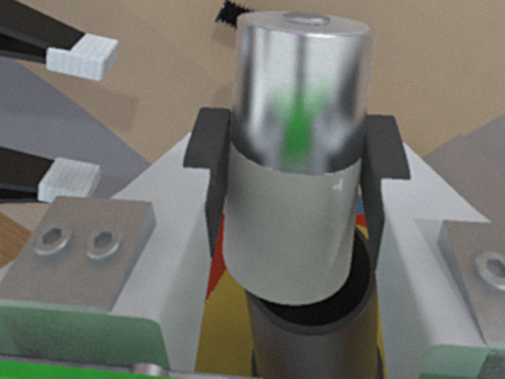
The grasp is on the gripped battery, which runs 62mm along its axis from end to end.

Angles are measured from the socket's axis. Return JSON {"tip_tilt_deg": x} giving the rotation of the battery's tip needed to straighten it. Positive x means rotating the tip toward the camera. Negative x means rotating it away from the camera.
{"tip_tilt_deg": -12.2}
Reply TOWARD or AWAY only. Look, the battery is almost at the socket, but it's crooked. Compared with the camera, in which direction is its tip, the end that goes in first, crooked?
TOWARD
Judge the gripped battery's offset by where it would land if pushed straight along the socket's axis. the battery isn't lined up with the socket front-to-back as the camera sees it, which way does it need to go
back, away from the camera
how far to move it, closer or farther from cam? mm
farther, 3.5 mm
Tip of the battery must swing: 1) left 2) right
2
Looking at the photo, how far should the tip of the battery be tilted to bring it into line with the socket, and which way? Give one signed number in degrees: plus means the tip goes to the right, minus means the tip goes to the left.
9.3°
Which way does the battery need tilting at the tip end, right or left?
Right
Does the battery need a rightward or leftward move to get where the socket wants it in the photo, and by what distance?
Rightward, 5.8 mm
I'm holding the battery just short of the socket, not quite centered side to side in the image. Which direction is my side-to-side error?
Leftward.
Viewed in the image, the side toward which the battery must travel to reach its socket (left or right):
Right
